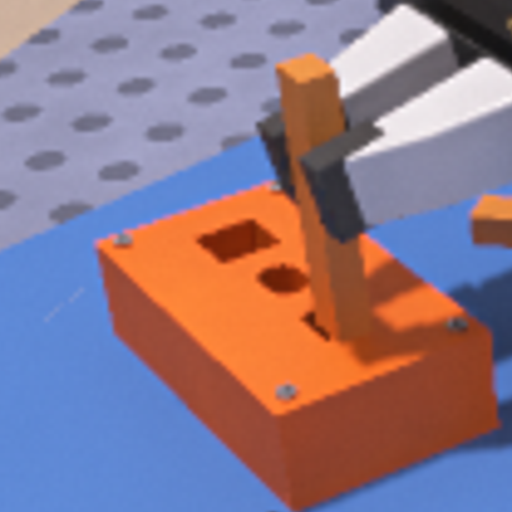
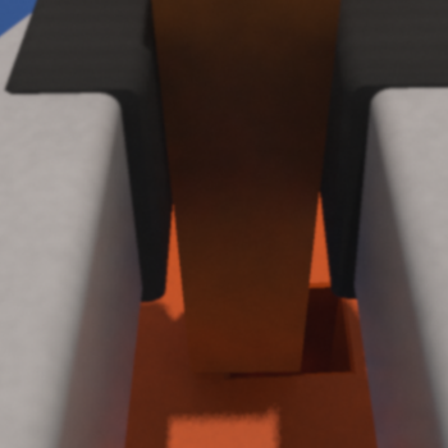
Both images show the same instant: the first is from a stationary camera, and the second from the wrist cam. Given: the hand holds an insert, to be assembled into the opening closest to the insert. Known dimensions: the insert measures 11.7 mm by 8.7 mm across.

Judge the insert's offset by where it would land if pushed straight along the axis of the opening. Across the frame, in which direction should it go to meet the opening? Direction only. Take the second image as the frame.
right

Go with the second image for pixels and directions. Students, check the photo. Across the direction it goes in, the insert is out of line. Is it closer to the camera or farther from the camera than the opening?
Closer

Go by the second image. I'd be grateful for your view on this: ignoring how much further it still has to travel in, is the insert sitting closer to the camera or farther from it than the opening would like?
closer

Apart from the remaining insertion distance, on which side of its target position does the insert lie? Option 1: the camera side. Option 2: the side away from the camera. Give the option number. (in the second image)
1

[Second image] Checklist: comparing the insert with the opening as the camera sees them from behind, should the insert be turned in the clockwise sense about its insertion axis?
No
